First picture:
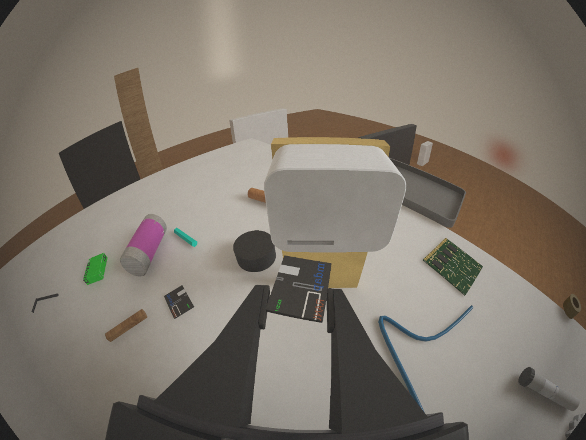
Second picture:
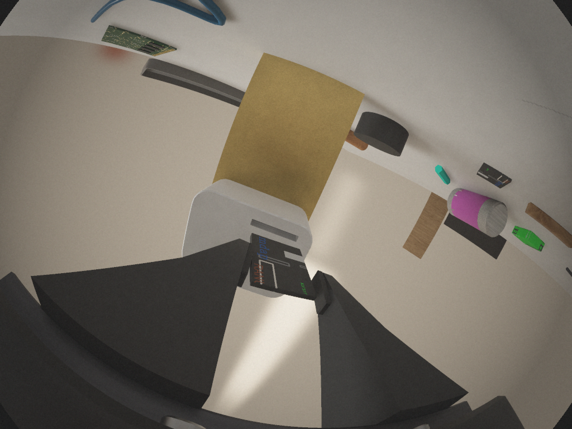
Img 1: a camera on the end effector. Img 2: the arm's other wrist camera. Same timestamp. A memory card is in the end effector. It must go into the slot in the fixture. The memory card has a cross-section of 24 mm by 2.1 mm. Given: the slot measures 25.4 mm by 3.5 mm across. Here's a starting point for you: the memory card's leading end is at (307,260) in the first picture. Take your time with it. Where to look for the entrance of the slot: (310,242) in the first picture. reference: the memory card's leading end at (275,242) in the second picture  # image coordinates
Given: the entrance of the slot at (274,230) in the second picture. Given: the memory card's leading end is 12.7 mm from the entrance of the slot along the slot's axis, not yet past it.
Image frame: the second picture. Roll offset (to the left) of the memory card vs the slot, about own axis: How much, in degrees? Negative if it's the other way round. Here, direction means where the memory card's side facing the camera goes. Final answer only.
-3

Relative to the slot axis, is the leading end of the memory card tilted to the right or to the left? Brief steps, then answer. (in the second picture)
Leading end at (275,242)
30 mm back along its center line: (284,288)
If it were straight, that would be at (271,283)
The difference has a component of 13.5 px to the right
At about 3.0 px/mm, that's 13.5 / 3.0 = 4.5 mm
Its rear end leans asin(4.5 / 30) = 9° that way, so its leading end points to the left
Final answer: left

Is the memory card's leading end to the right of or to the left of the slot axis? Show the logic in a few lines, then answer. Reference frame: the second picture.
Leading end at (275,242), slot at (274,230)
Gap along the axis ≈ 12.7 mm
Pushed straight in, it lands at (276,231)
Its miss has a component of 2.4 px to the right
Scale that way ≈ 1.97 px/mm
Offset = 2.4 / 1.97 = 1.2 mm
Final answer: right

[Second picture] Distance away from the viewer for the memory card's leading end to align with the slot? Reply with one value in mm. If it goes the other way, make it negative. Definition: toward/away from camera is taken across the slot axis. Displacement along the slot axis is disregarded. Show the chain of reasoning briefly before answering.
The second picture: leading end at (275,242), slot at (274,230)
The first picture: leading end at (307,260), slot at (310,242)
Let g be the gap along the axis, d the offset away from the second picture's camera, and s the offset to the right in the second picture
s ≈ 1.2 mm
In the second picture it looks 5.5 mm out along the axis: 0.4 g + 0.92 d - 0.01 s = 5.5
In the first picture it looks 8.8 mm out along the axis: 0.7 g - 0.69 d + 0.18 s = 8.8
Solving: g = 12.7 mm, d = 0.5 mm
Final answer: -0.5

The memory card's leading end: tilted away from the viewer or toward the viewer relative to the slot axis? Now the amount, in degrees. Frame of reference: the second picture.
4° toward

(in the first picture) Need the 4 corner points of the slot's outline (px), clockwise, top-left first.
(286,240), (334,240), (333,245), (287,244)

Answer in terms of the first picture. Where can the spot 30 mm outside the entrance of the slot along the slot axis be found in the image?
(309,289)

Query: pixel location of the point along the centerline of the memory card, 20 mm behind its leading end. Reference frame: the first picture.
(299,293)

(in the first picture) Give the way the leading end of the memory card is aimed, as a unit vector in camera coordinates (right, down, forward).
[0.22, -0.60, 0.77]

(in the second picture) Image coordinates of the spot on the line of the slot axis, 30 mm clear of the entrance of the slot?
(270,262)

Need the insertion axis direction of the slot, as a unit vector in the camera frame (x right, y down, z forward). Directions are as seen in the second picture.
[0.00, -0.33, 0.94]

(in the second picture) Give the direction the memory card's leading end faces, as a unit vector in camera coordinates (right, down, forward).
[-0.14, -0.40, 0.91]

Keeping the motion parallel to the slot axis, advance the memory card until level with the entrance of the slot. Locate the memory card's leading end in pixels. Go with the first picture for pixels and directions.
(308,242)
